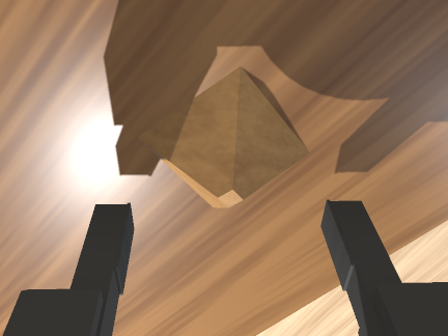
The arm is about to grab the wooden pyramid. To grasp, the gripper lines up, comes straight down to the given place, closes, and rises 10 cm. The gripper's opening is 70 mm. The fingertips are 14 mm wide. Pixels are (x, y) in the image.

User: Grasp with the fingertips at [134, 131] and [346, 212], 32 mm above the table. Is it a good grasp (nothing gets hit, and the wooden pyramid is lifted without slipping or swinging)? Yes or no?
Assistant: No
